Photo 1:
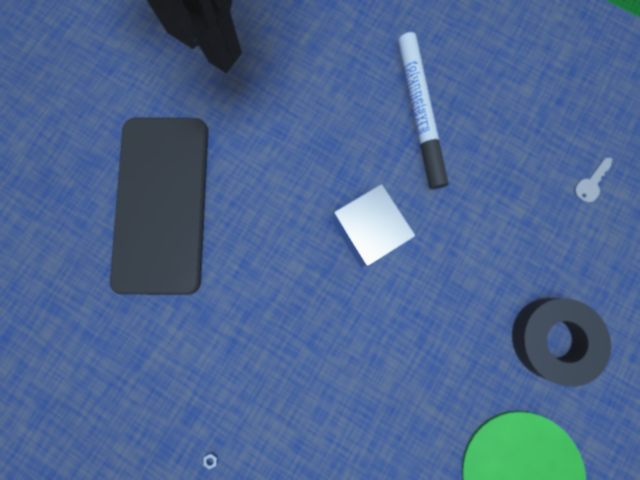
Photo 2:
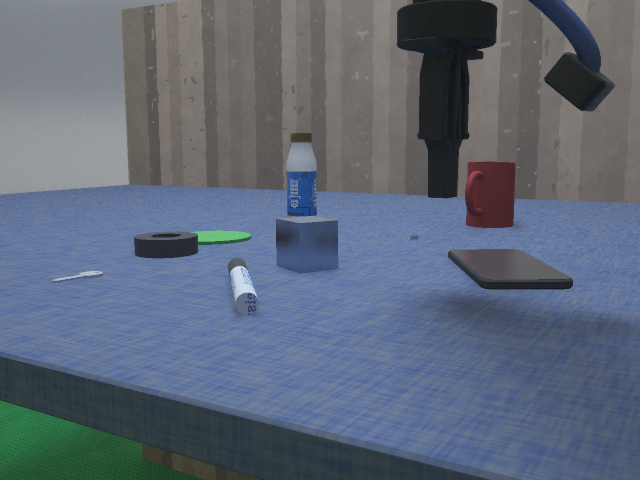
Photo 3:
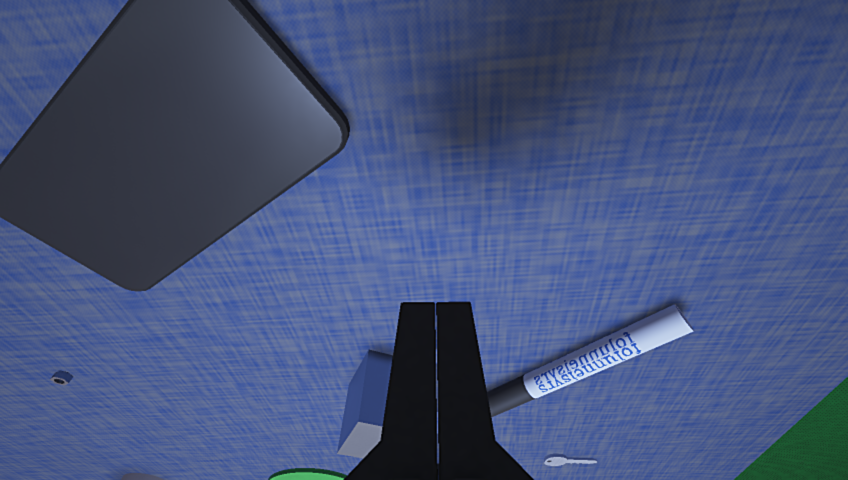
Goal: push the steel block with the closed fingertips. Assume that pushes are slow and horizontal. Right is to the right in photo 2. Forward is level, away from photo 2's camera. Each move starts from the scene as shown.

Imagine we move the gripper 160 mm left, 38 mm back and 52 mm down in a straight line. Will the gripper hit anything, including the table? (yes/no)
no

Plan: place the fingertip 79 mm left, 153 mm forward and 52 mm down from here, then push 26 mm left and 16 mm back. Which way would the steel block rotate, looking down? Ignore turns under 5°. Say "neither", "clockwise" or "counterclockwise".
counterclockwise

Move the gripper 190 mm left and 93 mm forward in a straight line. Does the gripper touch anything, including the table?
No
